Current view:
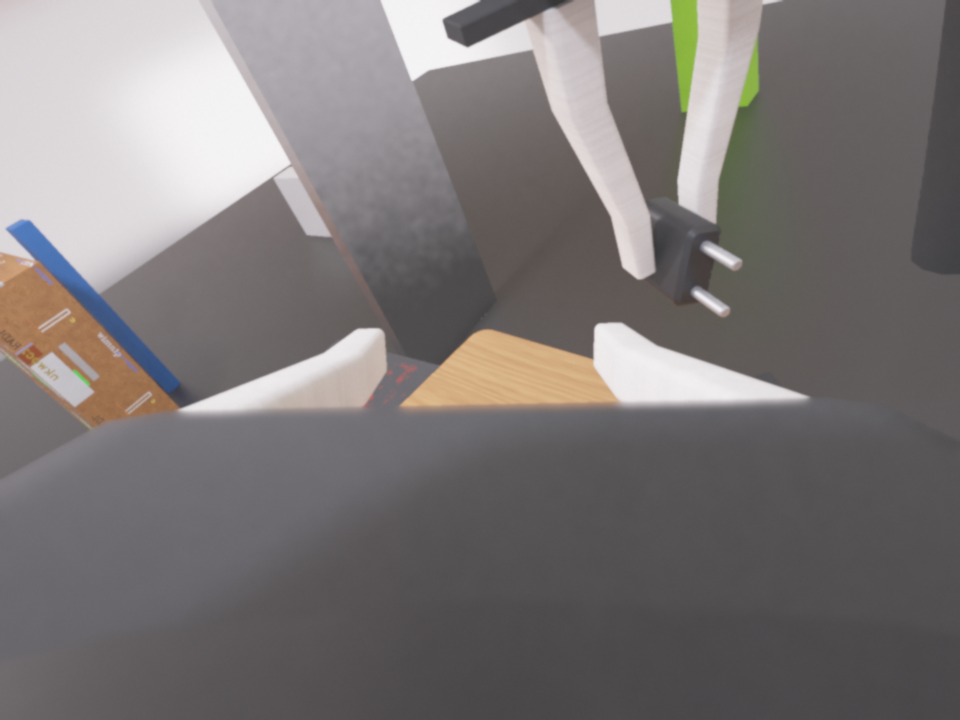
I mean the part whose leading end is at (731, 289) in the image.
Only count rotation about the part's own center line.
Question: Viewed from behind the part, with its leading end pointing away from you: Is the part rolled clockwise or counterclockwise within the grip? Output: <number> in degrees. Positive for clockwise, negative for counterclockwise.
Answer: -19
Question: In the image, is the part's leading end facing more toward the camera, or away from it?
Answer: Toward
